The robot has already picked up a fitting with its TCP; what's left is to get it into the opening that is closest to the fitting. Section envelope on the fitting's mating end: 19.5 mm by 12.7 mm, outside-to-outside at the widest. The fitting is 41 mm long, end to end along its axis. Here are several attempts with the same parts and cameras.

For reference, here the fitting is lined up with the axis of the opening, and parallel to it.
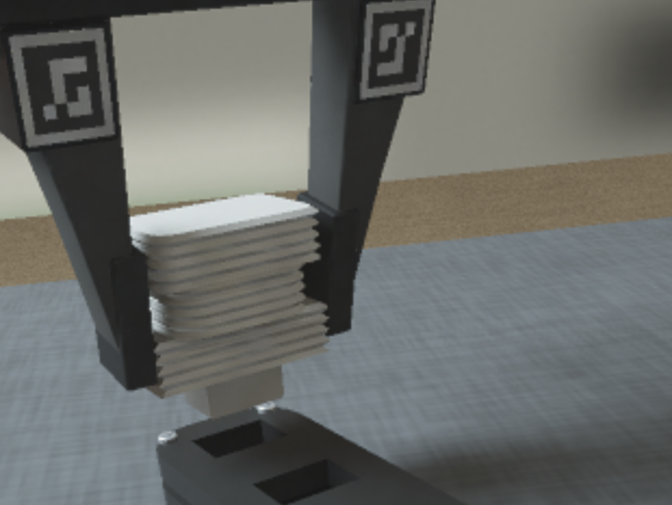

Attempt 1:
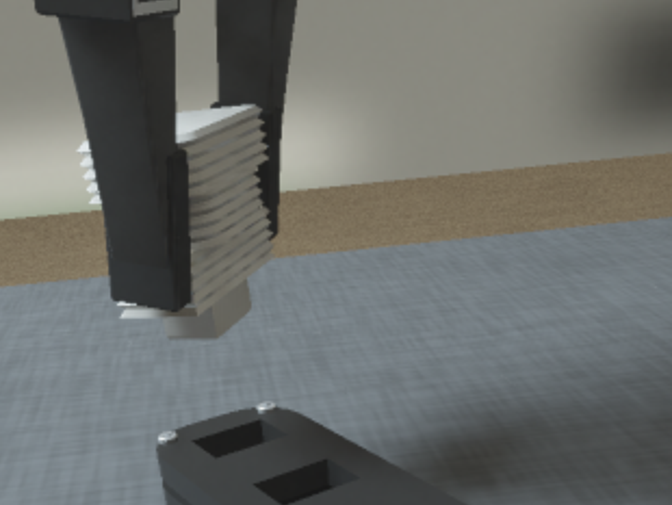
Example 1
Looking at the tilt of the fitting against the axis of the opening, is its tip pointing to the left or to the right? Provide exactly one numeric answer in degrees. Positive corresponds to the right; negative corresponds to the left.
+3.4

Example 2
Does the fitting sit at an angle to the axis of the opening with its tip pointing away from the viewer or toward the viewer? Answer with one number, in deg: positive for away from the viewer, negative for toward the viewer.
+0.3

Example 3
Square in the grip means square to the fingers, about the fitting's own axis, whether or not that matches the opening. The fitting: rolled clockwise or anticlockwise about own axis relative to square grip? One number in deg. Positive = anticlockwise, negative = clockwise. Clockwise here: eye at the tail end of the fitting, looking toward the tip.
-1.3

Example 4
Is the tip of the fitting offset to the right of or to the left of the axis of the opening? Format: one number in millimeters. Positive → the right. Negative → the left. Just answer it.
-3.4

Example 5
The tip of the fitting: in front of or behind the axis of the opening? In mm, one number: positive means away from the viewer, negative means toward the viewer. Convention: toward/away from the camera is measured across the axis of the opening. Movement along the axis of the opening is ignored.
+6.4

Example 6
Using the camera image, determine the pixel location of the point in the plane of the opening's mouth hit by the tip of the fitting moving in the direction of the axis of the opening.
[224, 429]

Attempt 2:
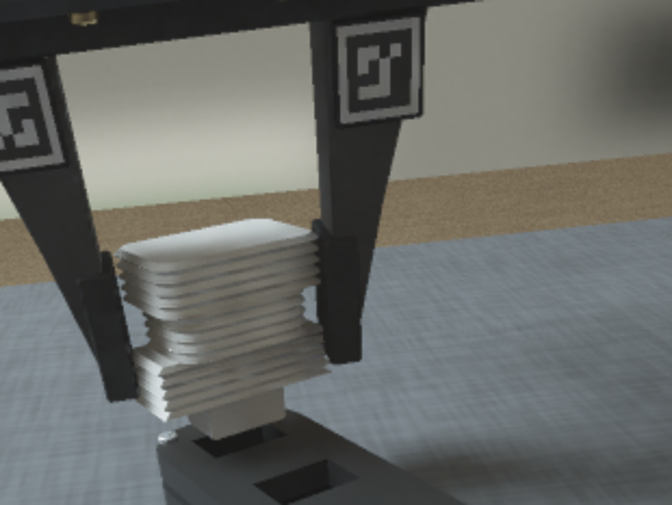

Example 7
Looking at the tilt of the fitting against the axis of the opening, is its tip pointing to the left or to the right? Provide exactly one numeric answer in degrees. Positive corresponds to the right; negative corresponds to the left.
0.0

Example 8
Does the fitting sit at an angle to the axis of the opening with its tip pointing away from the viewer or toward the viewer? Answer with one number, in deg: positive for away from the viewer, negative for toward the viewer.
0.0

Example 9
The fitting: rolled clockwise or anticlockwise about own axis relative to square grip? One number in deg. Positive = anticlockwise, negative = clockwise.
+21.7

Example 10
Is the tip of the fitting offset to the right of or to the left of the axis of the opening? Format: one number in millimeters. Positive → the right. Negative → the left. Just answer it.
0.0

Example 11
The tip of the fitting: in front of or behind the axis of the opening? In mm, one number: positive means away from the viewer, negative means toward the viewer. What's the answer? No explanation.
0.0

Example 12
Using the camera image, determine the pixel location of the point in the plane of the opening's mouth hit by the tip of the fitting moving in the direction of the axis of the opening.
[239, 438]

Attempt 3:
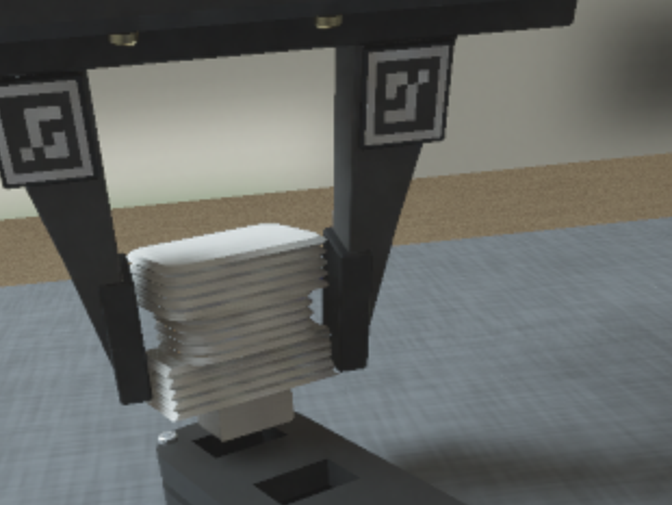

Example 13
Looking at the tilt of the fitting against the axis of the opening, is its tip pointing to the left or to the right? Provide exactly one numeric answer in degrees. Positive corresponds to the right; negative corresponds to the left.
+0.5

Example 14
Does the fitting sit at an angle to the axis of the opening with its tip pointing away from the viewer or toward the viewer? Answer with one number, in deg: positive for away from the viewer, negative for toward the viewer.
-1.3

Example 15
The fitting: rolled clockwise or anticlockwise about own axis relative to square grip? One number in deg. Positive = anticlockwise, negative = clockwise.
+17.5

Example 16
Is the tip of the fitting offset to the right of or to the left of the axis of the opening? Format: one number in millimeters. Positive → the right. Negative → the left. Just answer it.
+2.1

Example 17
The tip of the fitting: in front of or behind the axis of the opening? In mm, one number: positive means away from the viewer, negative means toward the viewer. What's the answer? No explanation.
+1.6

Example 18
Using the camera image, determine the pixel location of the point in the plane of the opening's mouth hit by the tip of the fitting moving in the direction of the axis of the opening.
[247, 434]

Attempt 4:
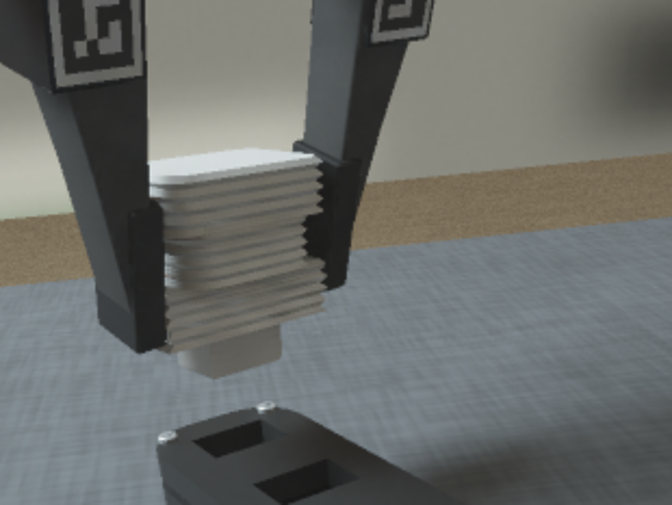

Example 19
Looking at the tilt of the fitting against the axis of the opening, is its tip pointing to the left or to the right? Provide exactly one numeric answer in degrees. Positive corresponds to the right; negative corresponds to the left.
-2.3

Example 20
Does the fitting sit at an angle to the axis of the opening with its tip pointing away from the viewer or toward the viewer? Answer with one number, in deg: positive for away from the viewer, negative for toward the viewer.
-0.9

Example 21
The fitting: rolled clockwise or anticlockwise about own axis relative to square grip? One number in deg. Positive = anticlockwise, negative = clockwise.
0.0

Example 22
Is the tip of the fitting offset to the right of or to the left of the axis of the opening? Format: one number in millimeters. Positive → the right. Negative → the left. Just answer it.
+0.1

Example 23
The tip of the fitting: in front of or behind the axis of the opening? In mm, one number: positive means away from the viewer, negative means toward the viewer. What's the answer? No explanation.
-2.2

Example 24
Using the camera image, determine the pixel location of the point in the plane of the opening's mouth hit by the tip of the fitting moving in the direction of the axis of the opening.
[240, 441]
